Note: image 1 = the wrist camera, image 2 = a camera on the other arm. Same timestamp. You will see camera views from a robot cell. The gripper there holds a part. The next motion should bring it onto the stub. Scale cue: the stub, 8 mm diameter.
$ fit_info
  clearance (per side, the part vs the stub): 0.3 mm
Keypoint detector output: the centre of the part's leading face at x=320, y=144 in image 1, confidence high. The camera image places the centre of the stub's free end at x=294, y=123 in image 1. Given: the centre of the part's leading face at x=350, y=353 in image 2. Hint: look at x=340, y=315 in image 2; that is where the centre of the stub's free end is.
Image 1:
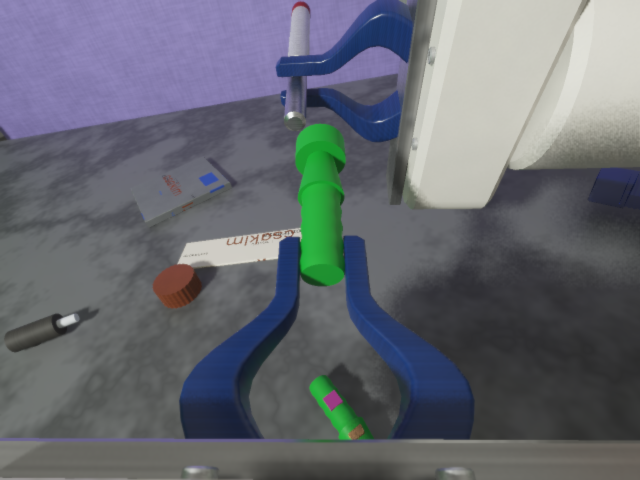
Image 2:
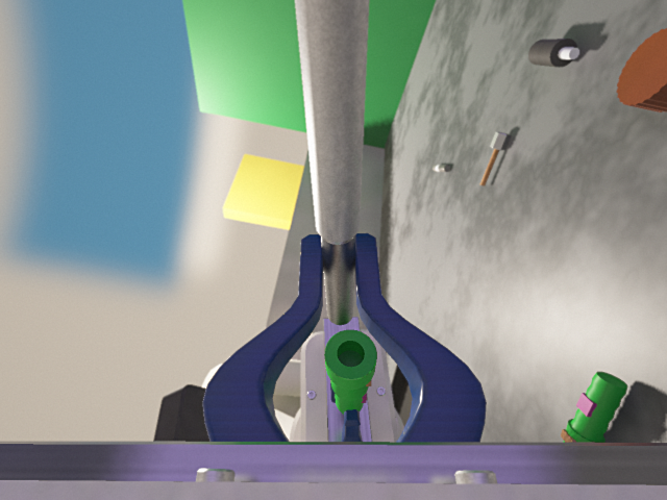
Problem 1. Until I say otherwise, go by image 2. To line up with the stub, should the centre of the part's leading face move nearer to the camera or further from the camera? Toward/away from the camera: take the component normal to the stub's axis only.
Further
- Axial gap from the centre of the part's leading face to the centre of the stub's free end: 8.6 mm
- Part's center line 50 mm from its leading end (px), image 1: x=322, y=266
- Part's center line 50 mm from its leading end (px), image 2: x=349, y=400
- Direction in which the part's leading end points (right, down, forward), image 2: [-0.05, -0.62, -0.78]

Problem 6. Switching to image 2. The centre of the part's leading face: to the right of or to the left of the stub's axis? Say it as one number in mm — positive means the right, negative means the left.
3.2

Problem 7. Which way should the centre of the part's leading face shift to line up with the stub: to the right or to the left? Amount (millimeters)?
Left, 3.2 mm
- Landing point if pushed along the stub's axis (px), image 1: x=319, y=129
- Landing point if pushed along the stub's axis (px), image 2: x=351, y=341
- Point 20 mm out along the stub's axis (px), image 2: x=341, y=342

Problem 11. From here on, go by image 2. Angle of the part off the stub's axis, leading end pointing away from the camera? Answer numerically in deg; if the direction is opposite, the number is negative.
0
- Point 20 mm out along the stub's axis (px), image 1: x=292, y=160
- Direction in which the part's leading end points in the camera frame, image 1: [0.01, -0.80, 0.60]

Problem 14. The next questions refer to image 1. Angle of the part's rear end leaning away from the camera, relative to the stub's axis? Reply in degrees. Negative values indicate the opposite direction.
0
